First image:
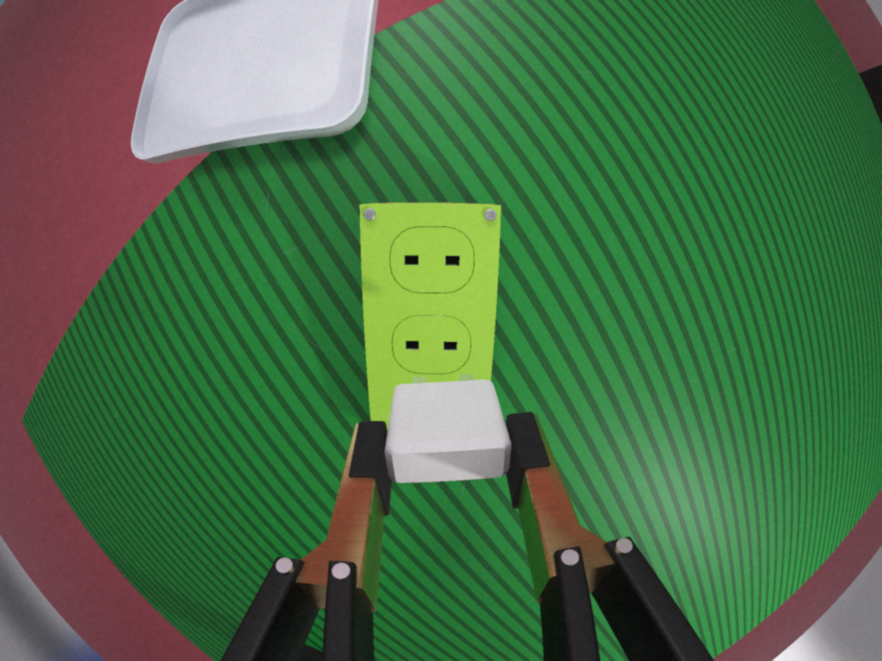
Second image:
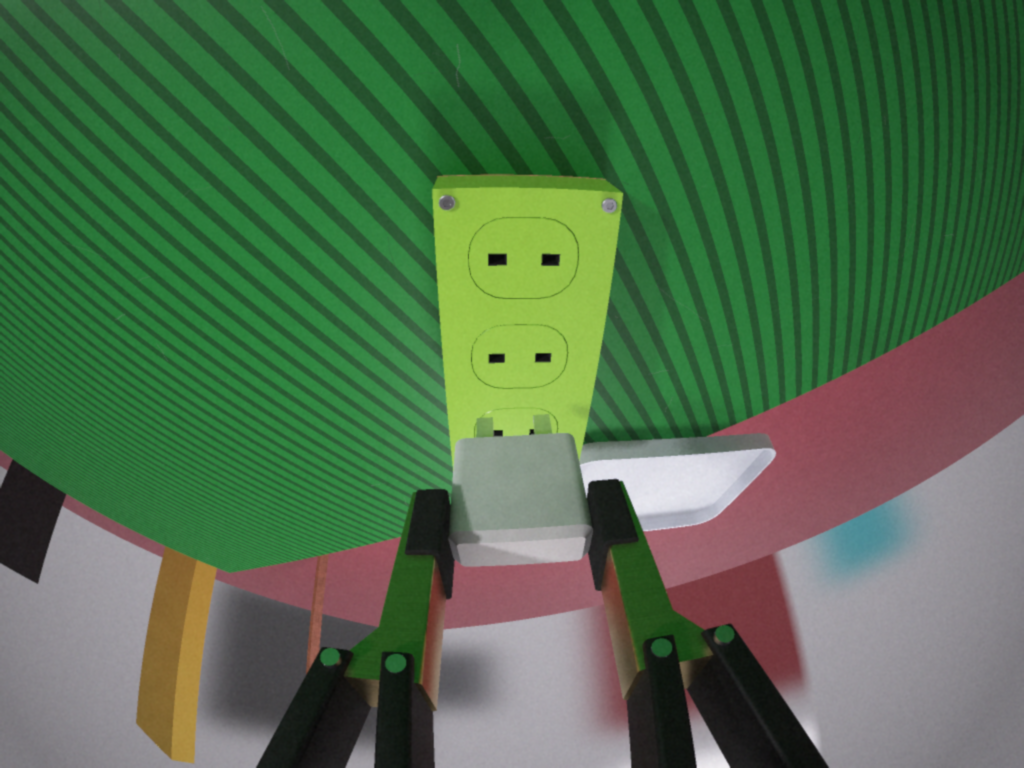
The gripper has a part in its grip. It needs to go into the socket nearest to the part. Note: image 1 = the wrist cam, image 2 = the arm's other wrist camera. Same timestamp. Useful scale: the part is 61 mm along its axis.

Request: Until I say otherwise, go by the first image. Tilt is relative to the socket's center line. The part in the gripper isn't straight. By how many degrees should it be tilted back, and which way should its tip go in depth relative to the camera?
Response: 1.6°, tip away from the camera

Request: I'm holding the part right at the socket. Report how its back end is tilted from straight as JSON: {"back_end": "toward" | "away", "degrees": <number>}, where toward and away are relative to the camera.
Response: {"back_end": "away", "degrees": 1.6}

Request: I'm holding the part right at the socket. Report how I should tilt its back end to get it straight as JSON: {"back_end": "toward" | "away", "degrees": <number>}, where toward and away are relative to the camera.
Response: {"back_end": "toward", "degrees": 1.6}

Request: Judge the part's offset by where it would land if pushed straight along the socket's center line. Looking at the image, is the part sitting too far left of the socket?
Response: No

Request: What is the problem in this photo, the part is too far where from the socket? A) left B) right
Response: B

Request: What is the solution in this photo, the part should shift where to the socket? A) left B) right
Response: A

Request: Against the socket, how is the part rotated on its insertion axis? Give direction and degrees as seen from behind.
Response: Anticlockwise 3.6°

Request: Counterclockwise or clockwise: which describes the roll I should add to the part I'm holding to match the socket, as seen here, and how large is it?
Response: Clockwise, 3.6°.

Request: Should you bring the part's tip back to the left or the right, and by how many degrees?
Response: The right, 1.7°

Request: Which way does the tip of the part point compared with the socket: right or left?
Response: Left
